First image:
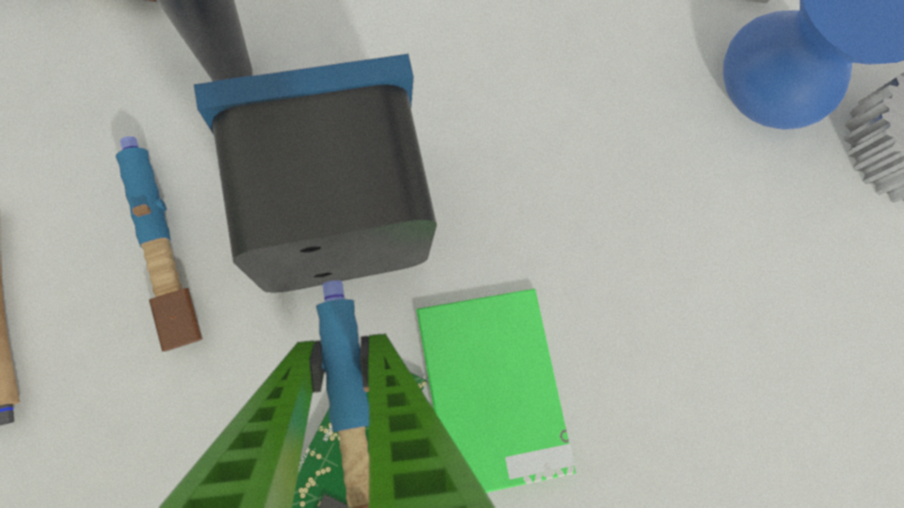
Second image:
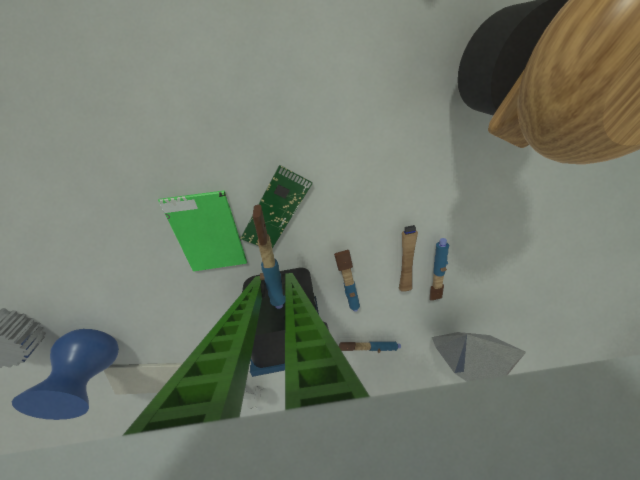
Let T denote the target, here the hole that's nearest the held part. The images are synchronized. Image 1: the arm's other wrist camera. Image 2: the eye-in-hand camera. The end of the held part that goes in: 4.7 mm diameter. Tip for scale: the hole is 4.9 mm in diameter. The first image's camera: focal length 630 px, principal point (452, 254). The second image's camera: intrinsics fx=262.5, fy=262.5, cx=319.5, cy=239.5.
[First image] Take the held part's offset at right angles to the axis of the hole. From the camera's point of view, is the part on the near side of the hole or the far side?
The far side.

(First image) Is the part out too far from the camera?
Yes
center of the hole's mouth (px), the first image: (310, 249)
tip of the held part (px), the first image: (332, 283)
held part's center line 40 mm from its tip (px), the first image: (355, 461)
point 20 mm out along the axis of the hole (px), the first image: (325, 334)
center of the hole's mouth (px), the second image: (287, 317)
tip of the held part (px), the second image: (279, 305)
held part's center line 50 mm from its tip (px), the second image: (262, 236)
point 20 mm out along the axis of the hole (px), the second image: (281, 294)
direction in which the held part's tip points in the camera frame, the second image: [0.06, 0.80, 0.60]
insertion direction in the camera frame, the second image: [0.11, 0.80, 0.59]
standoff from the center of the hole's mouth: 8.1 mm
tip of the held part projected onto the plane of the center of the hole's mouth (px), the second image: (282, 314)
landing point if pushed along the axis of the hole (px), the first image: (326, 249)
